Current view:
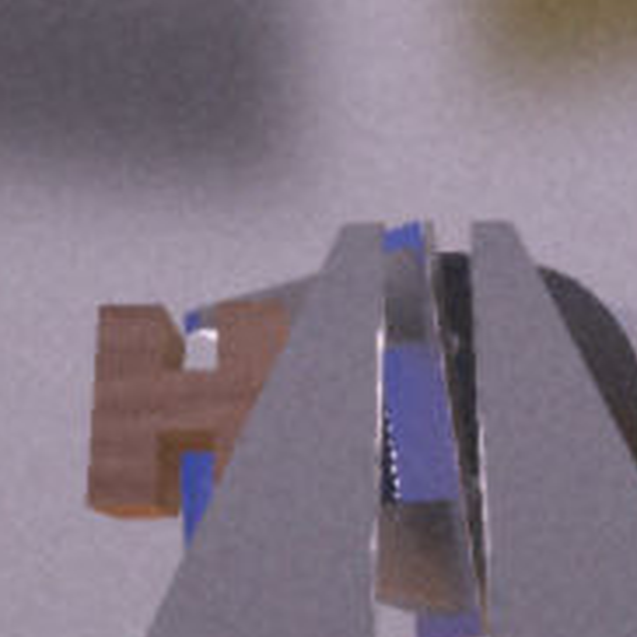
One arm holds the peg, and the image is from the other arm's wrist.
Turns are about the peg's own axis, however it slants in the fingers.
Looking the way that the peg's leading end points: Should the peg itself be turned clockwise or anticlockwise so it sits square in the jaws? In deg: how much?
6° clockwise
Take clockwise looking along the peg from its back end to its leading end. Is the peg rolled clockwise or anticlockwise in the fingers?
anticlockwise
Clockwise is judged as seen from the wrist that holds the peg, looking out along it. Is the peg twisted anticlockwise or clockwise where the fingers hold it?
anticlockwise
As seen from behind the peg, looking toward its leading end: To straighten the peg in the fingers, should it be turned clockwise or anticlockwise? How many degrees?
6° clockwise
